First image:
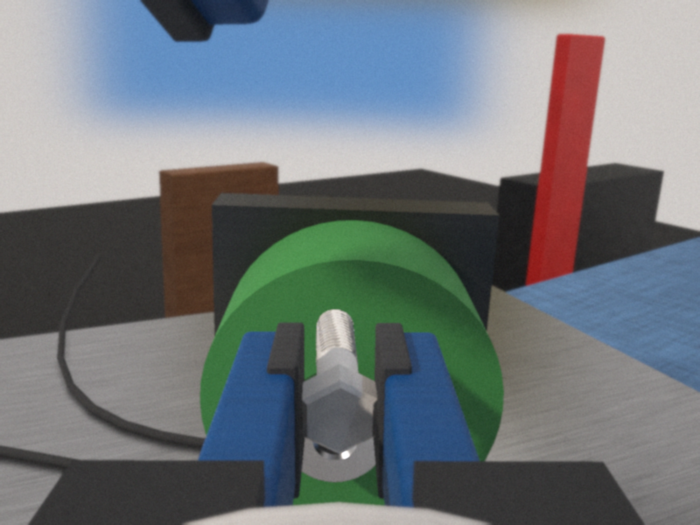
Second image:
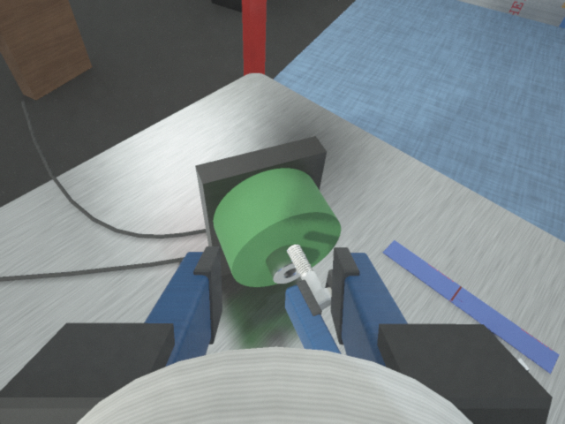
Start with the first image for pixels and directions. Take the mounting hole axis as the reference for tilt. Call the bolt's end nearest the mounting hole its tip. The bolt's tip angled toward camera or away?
toward
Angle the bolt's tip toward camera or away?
away
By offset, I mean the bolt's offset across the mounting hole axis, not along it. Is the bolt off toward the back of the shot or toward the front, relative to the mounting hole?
Toward the front
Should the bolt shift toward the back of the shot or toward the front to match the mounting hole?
Toward the back
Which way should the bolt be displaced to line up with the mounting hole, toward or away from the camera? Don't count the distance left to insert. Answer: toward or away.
away
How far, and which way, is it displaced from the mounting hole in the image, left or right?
0.6 mm left
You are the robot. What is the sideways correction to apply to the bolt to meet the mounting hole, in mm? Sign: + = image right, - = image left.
+0.6 mm
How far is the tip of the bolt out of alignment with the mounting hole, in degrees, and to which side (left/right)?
2 degrees, left
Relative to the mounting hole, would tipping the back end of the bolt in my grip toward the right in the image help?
No
